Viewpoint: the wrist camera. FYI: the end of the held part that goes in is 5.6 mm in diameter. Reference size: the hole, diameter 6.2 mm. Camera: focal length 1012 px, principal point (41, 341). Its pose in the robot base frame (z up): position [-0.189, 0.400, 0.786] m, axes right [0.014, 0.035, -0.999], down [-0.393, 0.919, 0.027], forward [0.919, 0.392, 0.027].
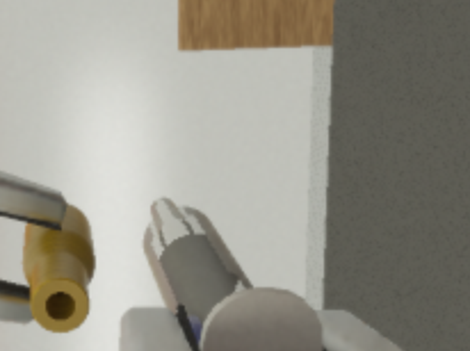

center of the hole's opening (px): (60, 306)
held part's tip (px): (163, 209)
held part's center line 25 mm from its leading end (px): (185, 253)
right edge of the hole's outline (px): (75, 303)
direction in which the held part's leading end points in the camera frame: [-0.03, -0.39, 0.92]
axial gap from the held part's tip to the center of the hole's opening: 19.2 mm
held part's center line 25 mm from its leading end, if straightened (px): (180, 251)
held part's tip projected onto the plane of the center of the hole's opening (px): (152, 184)
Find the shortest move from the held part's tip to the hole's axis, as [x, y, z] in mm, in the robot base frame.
[-0.6, 24.4, 18.5]
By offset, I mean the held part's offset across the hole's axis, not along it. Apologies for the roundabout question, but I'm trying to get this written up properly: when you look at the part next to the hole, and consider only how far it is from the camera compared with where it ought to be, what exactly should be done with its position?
Move it farther from the camera
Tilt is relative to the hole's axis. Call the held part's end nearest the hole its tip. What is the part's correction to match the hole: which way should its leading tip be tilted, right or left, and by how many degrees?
Right, 2 degrees
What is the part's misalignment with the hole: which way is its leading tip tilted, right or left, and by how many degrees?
Left, 2 degrees
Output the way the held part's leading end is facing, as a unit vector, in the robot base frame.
[1.00, 0.00, 0.04]
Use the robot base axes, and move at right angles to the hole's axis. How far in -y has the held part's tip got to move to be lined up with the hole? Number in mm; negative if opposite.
-24.4
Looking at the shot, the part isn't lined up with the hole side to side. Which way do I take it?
Left
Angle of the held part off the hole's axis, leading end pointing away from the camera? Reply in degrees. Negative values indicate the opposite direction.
-1
